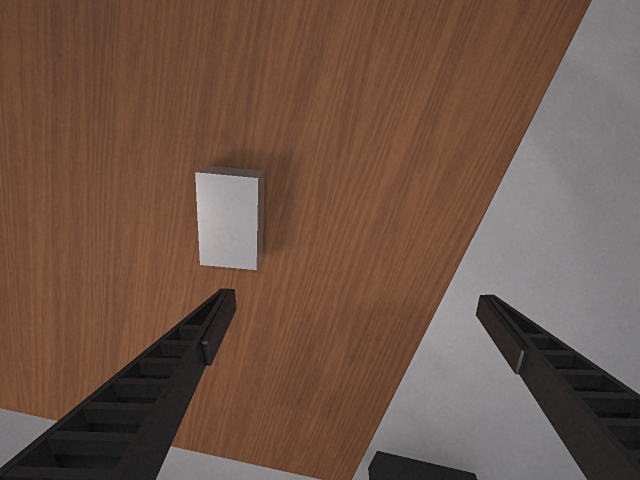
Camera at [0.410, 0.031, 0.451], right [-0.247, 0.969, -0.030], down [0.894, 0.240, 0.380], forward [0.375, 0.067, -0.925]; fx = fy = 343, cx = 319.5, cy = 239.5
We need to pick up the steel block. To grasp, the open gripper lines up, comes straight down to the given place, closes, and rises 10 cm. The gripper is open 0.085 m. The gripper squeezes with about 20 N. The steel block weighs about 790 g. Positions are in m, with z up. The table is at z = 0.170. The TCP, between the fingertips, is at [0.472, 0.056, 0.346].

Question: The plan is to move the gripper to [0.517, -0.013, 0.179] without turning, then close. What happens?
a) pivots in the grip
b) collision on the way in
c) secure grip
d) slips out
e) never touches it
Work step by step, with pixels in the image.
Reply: Open fingertips: [197, 217] and [297, 219]
Their height above the table: 0.009 m
Way in: clear.
The fingers overlap it by 0.019 m from their tips.
Width at the pads: 0.047 m
Once gripped, the pads press on it head-on.
Weight: about 790 g
Center of mass: [232, 218], 0.002 m horizontally from the middle of where it's gripped
The pads can hold that.
Answer: c
